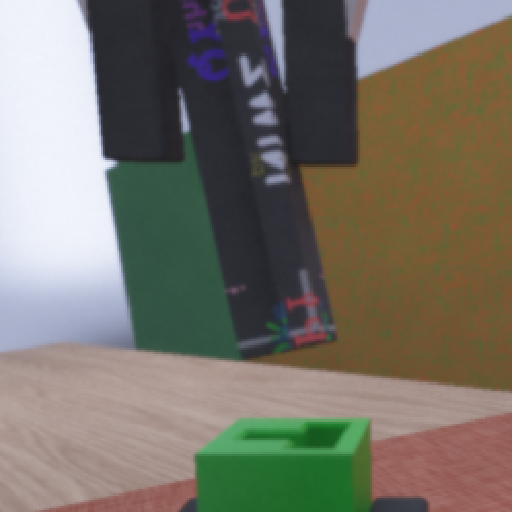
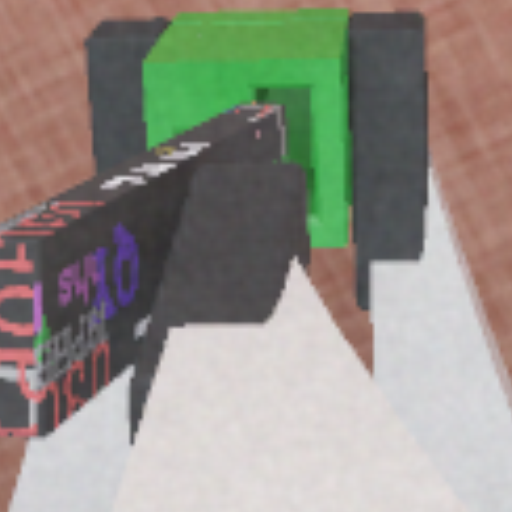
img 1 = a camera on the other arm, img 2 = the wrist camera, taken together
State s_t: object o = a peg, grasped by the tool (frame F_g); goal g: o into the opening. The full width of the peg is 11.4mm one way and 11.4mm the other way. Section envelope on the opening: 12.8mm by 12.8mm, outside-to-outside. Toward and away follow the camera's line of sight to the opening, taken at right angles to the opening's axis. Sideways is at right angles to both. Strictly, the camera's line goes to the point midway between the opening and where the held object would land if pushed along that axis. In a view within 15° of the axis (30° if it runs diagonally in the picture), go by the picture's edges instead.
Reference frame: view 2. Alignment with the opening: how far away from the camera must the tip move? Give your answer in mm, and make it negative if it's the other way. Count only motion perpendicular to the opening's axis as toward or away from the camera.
+2

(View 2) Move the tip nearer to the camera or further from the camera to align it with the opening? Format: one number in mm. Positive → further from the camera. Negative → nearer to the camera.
+2

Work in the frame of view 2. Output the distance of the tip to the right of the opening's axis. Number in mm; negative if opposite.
-1

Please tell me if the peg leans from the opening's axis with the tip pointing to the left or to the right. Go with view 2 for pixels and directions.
Right

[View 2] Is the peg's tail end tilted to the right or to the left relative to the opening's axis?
Left

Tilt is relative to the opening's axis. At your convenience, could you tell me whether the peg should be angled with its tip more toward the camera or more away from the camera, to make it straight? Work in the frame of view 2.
Toward

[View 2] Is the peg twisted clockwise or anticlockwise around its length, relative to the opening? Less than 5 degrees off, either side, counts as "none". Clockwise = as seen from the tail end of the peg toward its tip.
none

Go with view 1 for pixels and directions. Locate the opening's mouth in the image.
(290, 434)

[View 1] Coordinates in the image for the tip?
(287, 351)

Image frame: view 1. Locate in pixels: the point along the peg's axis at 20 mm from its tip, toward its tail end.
(254, 199)

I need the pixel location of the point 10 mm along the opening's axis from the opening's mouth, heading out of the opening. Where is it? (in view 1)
(287, 358)

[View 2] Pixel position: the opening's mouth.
(245, 155)

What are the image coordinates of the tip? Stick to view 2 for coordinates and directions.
(225, 166)

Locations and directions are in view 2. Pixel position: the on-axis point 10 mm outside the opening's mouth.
(233, 189)

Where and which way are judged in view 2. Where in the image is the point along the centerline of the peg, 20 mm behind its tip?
(141, 217)

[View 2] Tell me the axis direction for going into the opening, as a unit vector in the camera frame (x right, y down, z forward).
[0.03, -0.18, 0.98]

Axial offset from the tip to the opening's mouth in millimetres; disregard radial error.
11 mm

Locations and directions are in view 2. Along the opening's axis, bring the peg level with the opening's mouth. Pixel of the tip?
(239, 132)

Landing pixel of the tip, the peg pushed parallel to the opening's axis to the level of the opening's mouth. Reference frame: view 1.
(290, 430)

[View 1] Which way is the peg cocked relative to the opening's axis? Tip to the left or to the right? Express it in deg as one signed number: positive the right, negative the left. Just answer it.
+9.8

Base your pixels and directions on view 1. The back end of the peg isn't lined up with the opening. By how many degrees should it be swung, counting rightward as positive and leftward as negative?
+9.8°
